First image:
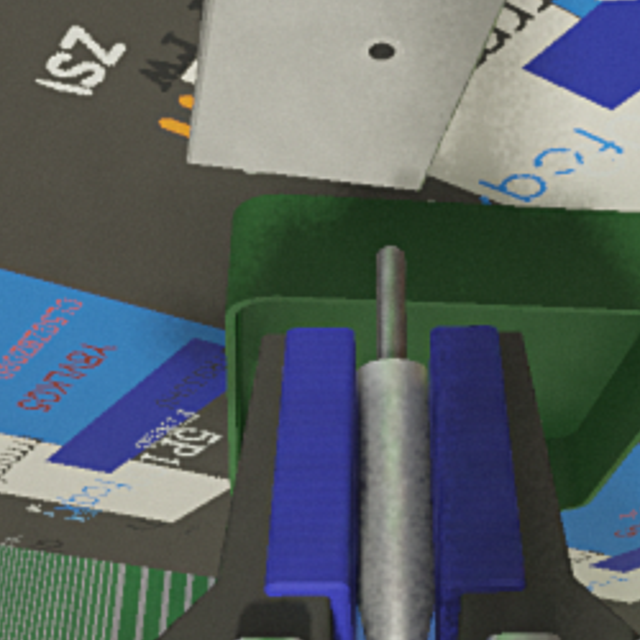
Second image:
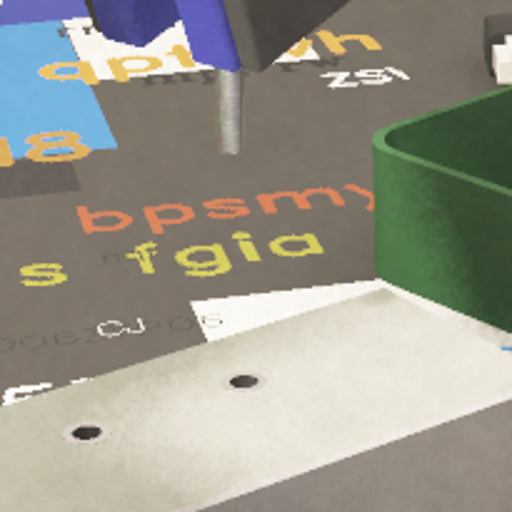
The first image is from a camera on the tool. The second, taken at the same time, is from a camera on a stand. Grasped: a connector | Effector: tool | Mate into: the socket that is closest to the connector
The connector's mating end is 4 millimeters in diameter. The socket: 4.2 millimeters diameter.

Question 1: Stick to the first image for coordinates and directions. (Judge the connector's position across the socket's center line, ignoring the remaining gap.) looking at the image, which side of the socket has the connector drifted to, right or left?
right
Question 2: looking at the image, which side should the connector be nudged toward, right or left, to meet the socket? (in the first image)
left
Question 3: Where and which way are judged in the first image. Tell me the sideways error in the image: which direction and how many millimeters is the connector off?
Right, 0.9 mm
